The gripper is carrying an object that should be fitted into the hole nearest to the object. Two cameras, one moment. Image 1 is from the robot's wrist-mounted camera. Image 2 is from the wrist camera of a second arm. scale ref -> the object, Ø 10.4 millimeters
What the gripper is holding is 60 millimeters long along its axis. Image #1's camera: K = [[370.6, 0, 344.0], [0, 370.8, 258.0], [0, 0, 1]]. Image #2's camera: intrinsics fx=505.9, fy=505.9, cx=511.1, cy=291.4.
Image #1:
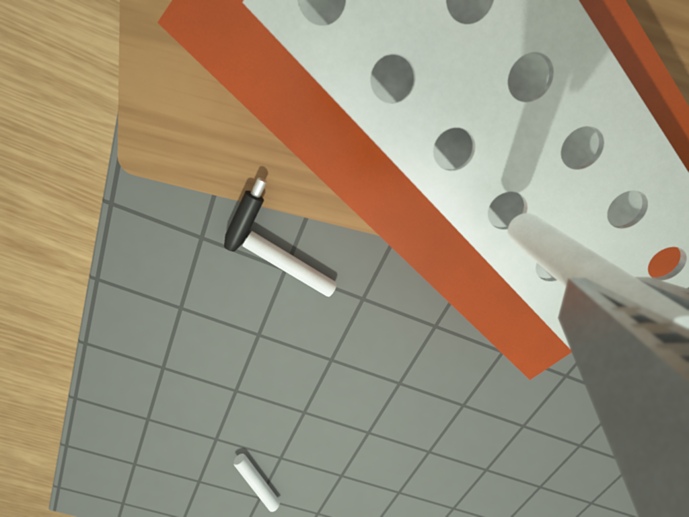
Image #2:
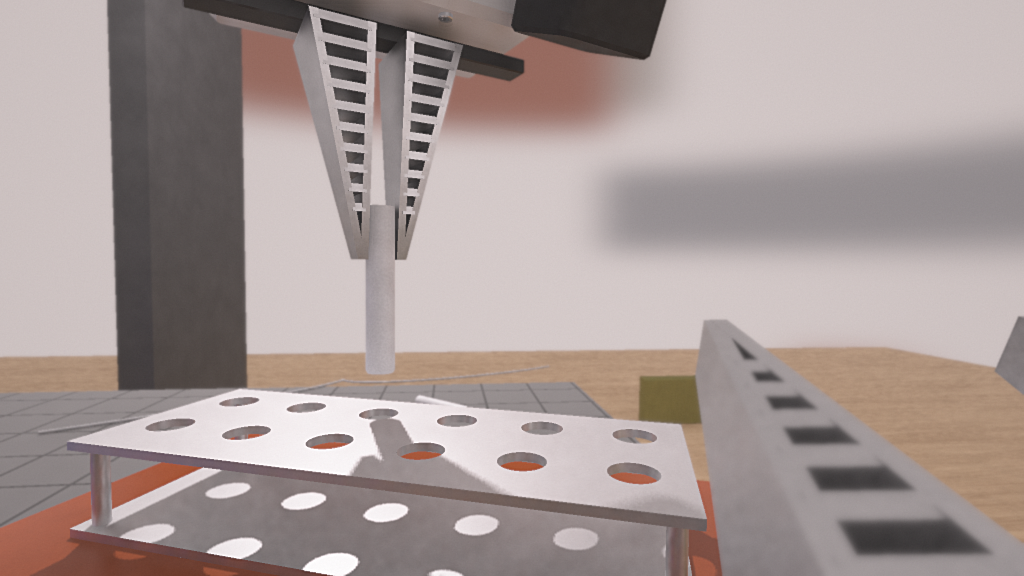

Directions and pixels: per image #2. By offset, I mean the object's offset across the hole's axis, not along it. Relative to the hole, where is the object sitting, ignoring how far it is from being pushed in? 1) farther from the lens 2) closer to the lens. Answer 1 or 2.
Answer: 1
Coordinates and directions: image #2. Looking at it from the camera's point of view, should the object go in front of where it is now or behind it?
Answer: front
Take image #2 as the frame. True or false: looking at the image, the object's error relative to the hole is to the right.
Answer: True
